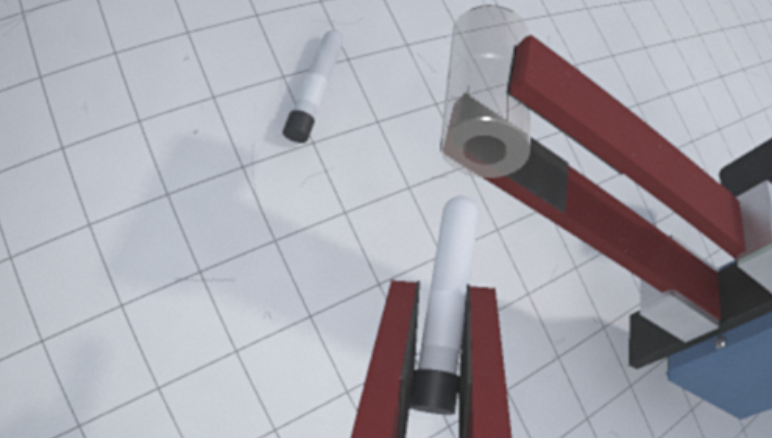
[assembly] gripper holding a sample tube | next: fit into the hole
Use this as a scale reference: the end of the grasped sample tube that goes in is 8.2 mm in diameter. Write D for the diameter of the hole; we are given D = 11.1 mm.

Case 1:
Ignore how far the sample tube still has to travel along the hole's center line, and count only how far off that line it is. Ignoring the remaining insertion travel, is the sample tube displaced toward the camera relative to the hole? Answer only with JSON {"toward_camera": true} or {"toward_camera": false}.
{"toward_camera": true}

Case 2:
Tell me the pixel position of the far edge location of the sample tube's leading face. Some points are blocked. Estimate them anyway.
[463, 201]

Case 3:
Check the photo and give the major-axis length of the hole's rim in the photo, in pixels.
45 px

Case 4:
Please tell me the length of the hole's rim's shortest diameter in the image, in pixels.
29 px

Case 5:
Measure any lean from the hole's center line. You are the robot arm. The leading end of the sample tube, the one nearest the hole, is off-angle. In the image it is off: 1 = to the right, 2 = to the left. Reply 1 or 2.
1

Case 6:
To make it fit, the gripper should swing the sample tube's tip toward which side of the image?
Left

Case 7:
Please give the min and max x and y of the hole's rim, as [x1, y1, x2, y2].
[462, 135, 507, 164]

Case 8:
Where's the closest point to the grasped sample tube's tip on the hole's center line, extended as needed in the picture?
[481, 210]

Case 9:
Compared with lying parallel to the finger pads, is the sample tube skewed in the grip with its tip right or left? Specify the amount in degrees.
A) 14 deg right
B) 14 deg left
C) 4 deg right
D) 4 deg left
C

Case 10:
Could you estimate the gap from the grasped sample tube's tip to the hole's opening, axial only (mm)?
18.5 mm

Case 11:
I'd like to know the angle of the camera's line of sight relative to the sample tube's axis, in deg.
64 deg

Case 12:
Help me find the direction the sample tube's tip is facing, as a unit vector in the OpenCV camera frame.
[0.13, -0.93, 0.34]

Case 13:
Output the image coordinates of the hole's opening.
[484, 150]

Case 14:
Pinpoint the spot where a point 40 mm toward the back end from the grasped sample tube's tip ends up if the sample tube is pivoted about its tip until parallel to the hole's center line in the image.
[451, 360]

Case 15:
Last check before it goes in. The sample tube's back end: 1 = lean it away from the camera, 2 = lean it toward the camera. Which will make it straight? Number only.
2

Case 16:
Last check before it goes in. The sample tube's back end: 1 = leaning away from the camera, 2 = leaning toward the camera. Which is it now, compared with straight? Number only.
1

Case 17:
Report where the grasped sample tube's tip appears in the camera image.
[463, 198]

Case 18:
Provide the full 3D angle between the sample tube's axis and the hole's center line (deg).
12 deg
